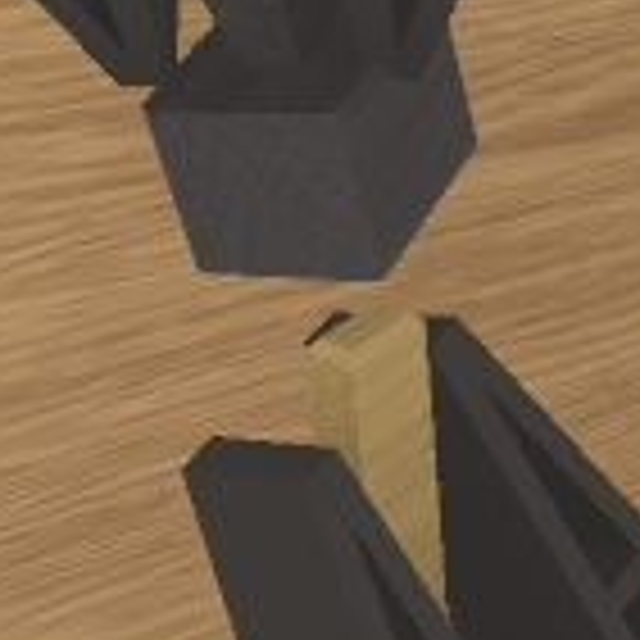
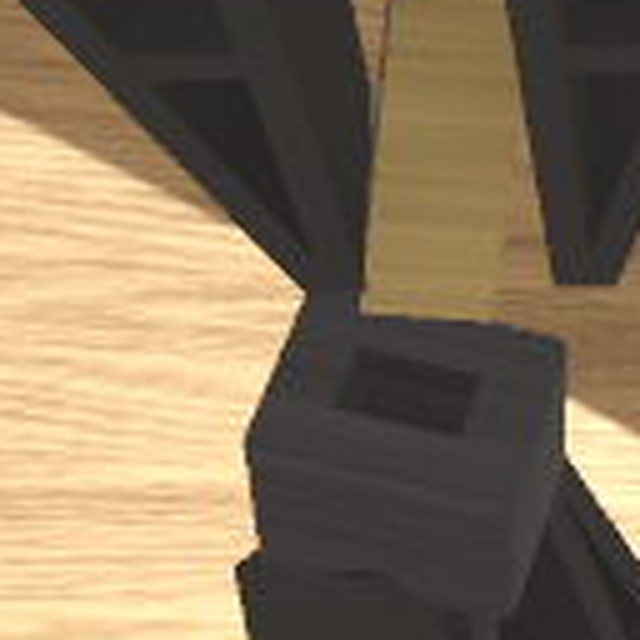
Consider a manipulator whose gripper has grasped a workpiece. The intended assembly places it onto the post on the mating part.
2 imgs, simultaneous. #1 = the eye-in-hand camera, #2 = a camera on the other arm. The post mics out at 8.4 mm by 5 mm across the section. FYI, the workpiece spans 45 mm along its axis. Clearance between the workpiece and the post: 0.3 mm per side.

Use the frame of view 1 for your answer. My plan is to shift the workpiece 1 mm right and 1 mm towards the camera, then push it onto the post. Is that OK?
No. Tilt the workpiece's rear end 9° right, pivoting on its leading end. Twist it 17° clockwise, as seen from its rear end. Then make that move, and push it straight on.
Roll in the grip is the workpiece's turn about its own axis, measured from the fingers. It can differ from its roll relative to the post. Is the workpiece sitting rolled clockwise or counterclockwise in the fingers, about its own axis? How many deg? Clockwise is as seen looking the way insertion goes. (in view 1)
Clockwise, 22°
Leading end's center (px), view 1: (341, 206)
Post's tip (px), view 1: (363, 325)
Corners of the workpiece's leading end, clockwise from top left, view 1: (303, 136), (483, 140), (384, 285), (192, 275)
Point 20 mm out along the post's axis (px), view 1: (342, 92)
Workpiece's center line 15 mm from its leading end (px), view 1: (289, 30)
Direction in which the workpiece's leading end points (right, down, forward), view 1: [0.19, 0.80, 0.57]
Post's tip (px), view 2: (423, 301)
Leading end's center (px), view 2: (408, 391)
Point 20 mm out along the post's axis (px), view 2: (398, 502)
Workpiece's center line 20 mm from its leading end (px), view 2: (417, 553)
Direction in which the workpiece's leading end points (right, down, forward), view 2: [0.08, -0.55, -0.83]
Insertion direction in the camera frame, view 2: [0.19, -0.64, -0.74]
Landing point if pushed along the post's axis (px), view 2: (421, 287)
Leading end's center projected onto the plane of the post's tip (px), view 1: (352, 318)
